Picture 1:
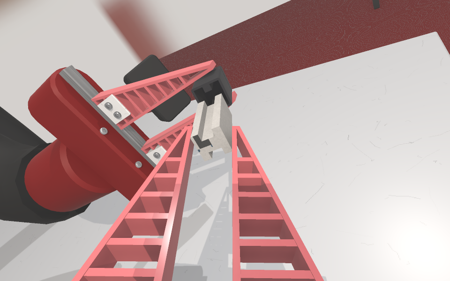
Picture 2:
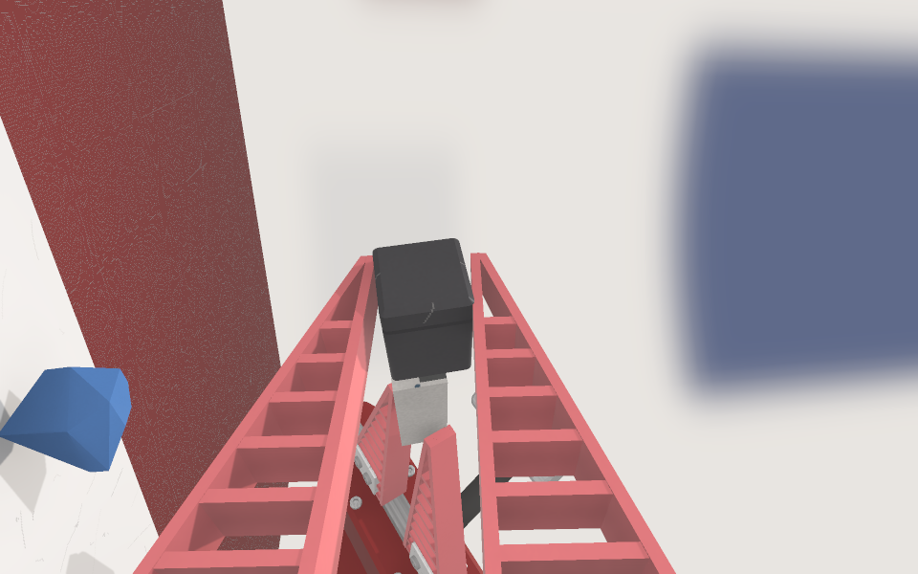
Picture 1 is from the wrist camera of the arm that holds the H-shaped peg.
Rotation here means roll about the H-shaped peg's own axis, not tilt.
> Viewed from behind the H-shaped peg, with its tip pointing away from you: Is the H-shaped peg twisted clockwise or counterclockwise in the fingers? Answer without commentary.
counterclockwise
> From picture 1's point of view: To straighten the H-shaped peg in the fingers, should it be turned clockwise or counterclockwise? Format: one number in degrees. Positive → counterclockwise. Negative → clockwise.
-24
